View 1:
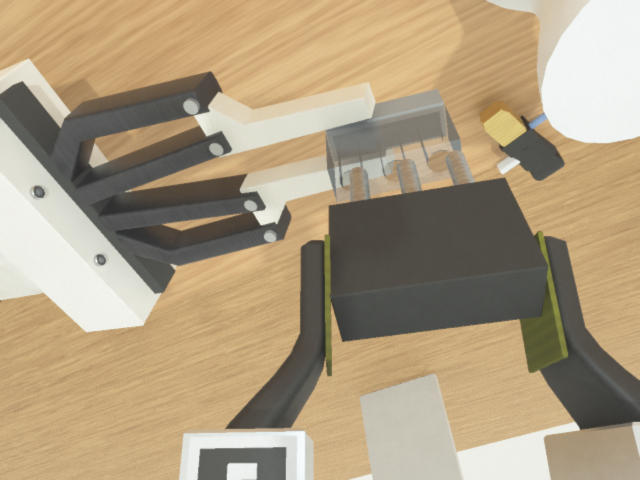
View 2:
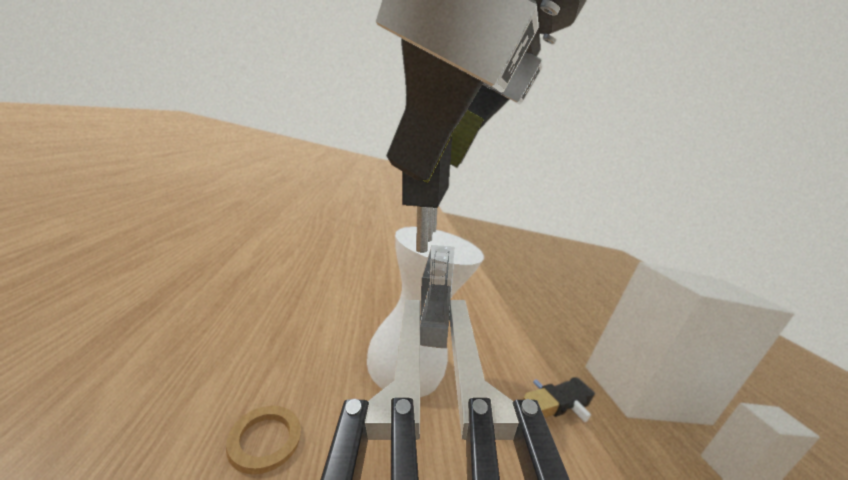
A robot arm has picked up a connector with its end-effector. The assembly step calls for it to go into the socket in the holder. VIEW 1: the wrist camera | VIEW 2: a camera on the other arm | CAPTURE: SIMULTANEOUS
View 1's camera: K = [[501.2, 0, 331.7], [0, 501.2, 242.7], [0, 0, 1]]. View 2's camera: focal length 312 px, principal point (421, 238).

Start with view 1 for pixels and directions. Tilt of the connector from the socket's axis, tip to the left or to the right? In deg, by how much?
1° right
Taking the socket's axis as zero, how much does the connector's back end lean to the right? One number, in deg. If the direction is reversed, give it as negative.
-1
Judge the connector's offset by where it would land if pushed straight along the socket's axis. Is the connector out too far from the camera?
No
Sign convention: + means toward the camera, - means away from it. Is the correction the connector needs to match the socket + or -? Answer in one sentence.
The correction is -.
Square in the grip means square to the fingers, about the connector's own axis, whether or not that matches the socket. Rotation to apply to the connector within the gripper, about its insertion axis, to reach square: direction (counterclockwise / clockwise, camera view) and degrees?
clockwise, 10°
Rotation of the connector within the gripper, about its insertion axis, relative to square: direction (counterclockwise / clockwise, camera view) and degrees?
counterclockwise, 10°
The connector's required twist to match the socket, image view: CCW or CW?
CCW
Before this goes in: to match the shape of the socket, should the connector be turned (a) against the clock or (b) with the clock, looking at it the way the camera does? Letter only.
a
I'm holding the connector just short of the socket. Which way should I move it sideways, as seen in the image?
Left.
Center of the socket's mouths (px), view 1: (396, 173)
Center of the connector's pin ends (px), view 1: (406, 166)
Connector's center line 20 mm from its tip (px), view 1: (417, 216)
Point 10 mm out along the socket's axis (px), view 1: (401, 194)
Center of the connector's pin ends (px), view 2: (426, 240)
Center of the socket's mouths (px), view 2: (440, 259)
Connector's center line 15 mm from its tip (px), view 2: (428, 206)
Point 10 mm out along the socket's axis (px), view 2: (441, 237)
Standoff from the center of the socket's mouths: 7.6 mm
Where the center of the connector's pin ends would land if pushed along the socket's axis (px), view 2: (426, 256)
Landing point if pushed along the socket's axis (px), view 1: (401, 151)
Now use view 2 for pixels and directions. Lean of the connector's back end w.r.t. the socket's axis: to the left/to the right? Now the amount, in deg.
0°
